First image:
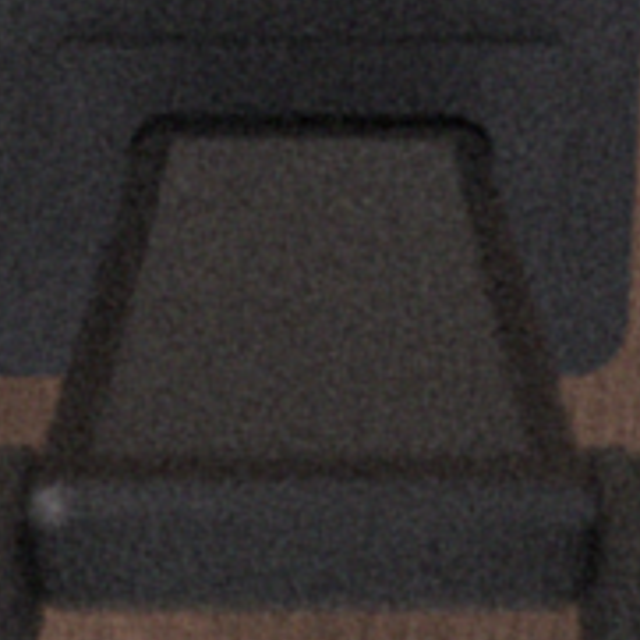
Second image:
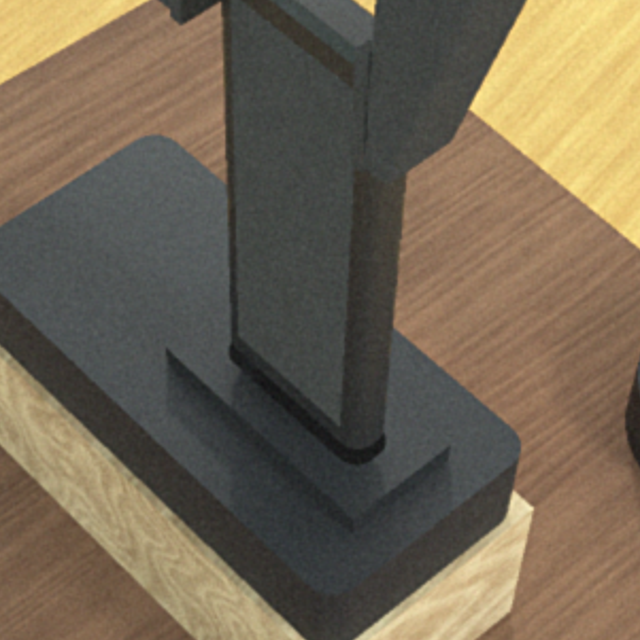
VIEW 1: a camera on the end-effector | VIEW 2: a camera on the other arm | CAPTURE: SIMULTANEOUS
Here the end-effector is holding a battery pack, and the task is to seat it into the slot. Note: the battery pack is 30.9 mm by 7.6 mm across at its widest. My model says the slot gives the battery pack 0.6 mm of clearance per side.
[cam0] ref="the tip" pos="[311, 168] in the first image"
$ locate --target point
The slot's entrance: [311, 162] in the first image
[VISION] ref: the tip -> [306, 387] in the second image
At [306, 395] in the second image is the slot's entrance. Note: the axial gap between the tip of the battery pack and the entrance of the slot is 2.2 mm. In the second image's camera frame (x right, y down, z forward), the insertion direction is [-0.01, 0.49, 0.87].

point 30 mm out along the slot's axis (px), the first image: [311, 266]
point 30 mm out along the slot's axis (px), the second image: [309, 270]
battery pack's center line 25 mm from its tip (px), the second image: [309, 283]
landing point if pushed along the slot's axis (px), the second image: [306, 395]
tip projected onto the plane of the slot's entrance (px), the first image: [311, 162]
